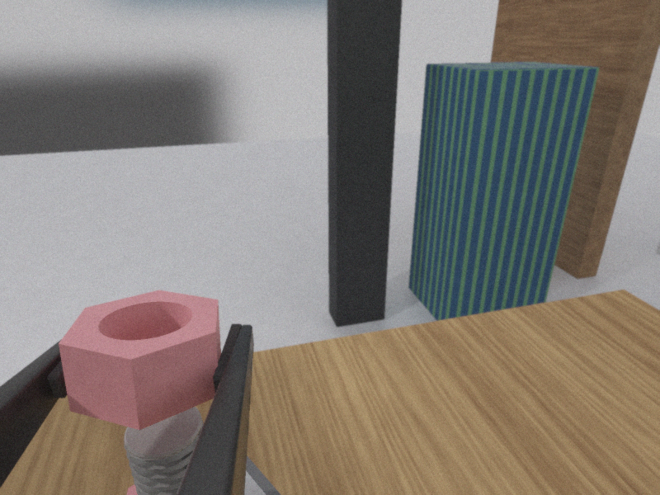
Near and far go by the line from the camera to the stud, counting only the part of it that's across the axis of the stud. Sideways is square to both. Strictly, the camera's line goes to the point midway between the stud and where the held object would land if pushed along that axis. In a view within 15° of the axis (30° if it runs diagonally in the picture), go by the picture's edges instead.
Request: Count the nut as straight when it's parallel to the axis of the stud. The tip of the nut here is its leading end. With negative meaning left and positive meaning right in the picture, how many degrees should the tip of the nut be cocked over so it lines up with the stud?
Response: 5°

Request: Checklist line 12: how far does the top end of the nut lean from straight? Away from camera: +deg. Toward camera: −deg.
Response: 7°

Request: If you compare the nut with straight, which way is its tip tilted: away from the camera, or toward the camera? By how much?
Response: Toward the camera, 7 degrees

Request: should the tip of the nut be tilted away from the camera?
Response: yes
